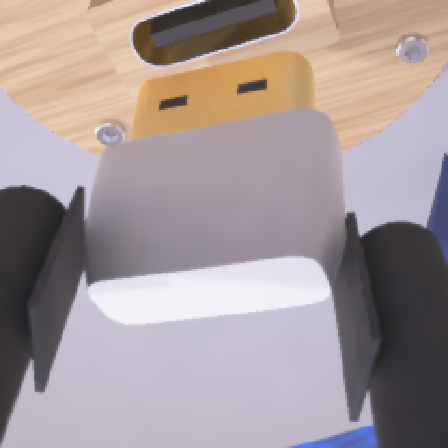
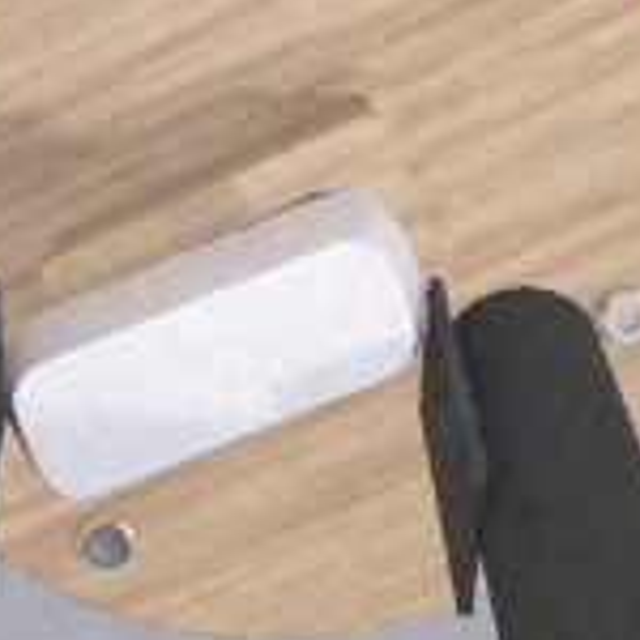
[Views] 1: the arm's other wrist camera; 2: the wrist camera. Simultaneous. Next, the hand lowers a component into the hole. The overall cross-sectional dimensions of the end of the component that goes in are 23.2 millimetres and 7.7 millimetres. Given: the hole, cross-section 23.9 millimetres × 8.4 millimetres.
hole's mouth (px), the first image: [212, 25]
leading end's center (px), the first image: [224, 85]
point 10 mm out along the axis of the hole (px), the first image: [208, 67]
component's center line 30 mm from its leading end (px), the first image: [207, 282]
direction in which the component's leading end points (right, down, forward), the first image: [0.05, -0.68, 0.73]
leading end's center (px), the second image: [216, 288]
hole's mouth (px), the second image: [245, 276]
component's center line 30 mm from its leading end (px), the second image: [214, 366]
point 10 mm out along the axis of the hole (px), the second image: [244, 306]
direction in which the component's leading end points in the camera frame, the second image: [0.00, -0.14, 0.99]
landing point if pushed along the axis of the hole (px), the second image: [218, 255]
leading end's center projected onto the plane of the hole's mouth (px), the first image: [227, 37]
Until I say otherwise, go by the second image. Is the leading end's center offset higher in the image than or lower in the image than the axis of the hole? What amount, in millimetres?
higher, 2 mm
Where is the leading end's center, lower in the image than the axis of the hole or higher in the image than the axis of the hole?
higher
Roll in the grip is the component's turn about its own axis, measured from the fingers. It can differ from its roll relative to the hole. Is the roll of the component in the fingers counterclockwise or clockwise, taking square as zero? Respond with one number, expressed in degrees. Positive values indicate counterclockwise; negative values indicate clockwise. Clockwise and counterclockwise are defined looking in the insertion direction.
22.5
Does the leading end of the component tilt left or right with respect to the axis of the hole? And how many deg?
left, 1.0°
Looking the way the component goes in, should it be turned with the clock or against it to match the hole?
Against it
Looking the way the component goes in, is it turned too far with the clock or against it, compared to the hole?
With it
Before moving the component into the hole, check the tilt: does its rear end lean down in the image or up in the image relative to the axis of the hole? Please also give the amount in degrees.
up, 5.5°
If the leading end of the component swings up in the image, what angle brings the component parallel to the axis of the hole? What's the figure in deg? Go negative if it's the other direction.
5.5
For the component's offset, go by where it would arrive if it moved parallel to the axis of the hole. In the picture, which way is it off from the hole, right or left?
left
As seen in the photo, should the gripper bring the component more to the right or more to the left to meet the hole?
It should bring it more to the right.
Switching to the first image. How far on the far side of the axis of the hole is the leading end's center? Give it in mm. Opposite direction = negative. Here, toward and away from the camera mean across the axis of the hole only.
2
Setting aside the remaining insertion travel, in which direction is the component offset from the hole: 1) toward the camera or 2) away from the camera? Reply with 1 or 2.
2
